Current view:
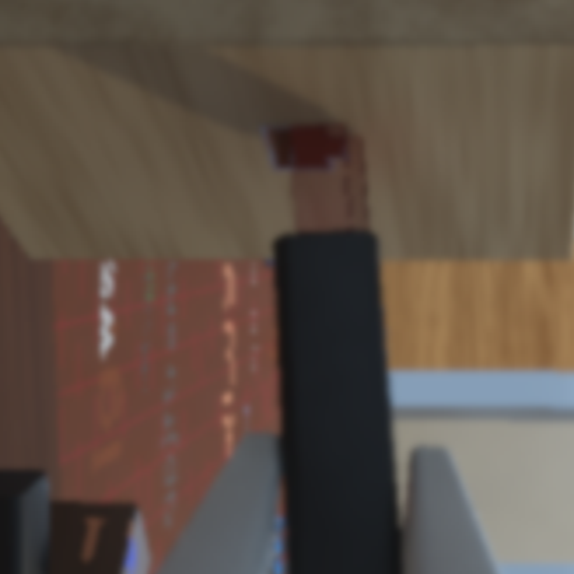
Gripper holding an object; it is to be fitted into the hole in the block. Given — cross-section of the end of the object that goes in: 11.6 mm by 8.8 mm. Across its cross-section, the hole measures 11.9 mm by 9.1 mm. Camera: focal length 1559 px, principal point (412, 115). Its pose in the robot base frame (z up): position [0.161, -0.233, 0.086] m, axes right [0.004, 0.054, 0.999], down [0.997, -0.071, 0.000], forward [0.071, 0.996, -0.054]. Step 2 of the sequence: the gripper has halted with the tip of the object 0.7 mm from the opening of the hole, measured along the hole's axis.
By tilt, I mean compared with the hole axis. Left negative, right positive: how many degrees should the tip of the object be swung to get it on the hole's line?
6.1°

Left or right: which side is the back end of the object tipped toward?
Right

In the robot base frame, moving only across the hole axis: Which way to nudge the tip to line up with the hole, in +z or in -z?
-z

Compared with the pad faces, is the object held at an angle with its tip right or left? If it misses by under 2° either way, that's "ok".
Left

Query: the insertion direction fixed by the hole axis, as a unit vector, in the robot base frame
[-0.86, 0.52, 0.00]

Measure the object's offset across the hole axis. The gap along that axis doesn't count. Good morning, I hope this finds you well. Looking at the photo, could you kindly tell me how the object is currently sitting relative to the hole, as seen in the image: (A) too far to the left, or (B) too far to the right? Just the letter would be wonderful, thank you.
B

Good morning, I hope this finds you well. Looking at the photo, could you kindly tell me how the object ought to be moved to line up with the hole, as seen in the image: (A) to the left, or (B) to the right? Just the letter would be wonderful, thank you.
A

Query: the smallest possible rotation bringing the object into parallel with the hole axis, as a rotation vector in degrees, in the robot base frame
[3, 5, 0]

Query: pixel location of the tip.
(317, 143)

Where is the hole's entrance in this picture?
(298, 148)

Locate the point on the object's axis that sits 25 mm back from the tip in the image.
(329, 335)

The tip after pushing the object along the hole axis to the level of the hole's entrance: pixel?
(318, 138)
